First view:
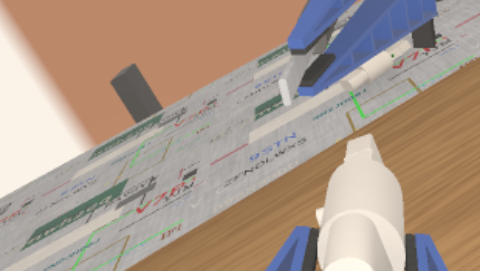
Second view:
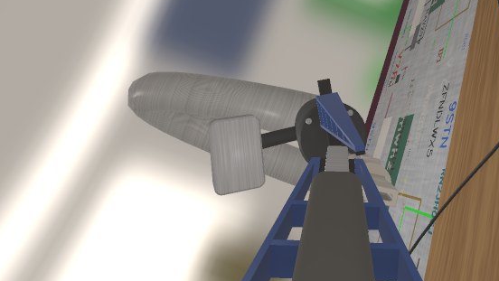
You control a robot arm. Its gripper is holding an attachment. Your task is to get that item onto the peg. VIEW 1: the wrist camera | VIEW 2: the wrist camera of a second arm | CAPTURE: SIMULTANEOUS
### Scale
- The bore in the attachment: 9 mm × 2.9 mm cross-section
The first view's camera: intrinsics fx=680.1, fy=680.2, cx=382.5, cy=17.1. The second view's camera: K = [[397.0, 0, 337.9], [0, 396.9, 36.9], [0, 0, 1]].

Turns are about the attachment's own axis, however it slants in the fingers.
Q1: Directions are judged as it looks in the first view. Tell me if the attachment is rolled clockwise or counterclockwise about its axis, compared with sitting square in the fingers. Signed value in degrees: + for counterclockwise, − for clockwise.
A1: 24
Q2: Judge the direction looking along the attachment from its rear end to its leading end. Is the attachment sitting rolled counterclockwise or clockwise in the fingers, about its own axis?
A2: counterclockwise
